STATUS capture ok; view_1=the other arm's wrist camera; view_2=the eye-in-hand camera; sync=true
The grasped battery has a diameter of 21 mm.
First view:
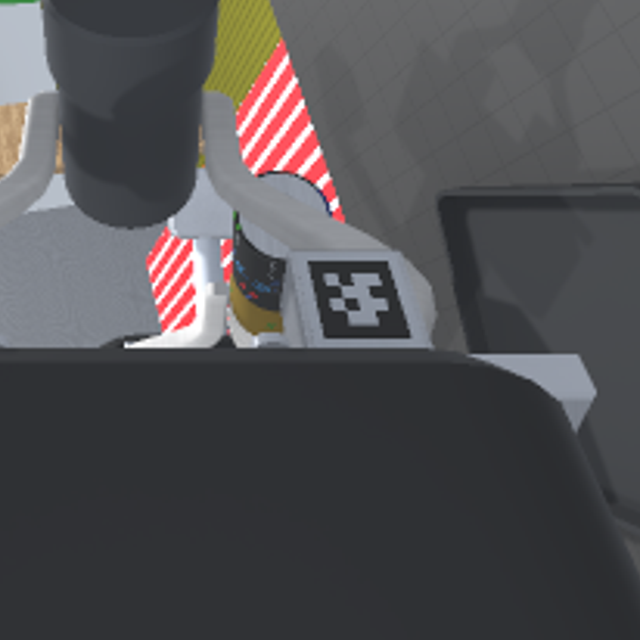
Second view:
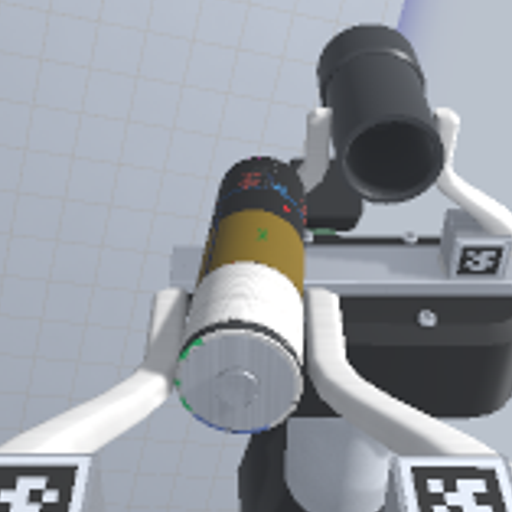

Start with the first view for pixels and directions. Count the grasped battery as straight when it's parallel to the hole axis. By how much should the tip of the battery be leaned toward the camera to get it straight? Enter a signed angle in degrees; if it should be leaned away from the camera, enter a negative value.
-10°
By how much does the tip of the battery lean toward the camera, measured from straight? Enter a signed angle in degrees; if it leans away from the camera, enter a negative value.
10°
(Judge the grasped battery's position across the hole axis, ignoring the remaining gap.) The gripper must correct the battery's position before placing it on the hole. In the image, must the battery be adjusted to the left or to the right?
To the left
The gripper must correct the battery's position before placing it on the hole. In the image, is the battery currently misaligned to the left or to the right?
To the right
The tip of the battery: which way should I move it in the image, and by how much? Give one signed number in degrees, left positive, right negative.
-3°
